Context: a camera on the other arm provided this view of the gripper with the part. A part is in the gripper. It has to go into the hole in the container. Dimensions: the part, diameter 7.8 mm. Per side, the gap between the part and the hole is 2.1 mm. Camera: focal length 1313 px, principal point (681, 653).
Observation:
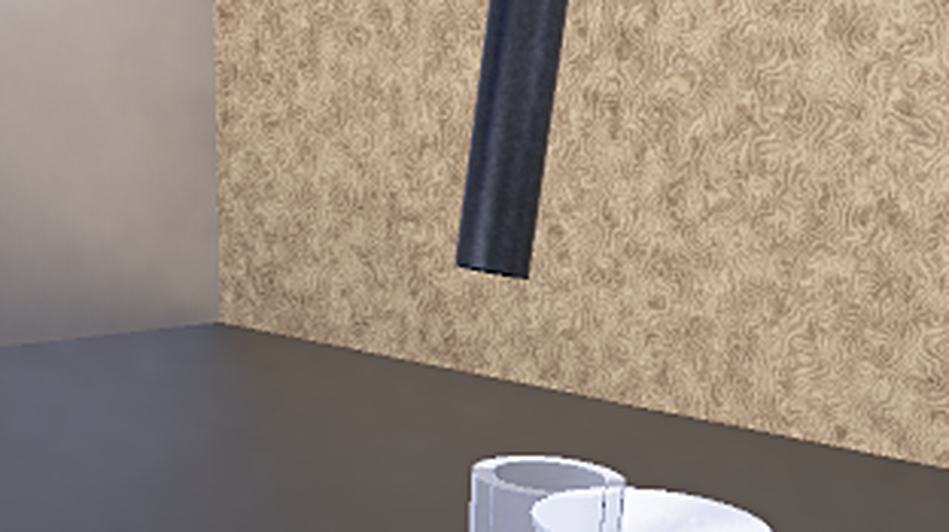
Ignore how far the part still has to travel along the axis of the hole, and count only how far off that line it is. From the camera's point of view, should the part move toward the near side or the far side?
Toward the near side.

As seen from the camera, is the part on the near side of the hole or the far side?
far

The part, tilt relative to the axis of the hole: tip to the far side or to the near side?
near side

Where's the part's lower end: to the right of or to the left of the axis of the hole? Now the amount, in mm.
left, 7.2 mm

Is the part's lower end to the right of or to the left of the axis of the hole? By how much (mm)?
left, 7.2 mm

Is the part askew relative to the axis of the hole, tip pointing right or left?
left

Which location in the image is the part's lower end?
(491, 272)

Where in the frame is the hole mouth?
(549, 475)

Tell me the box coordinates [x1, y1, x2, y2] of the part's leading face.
[453, 264, 529, 279]

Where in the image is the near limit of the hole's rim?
(550, 490)

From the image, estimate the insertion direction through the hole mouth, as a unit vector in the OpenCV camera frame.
[-0.11, 0.92, 0.37]

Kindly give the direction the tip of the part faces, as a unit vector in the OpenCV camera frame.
[-0.17, 0.96, 0.21]

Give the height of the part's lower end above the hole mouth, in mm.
19.0 mm

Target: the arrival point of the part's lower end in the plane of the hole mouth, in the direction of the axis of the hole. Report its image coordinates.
(481, 453)

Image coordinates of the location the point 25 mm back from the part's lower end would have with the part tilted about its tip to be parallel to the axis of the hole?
(505, 2)
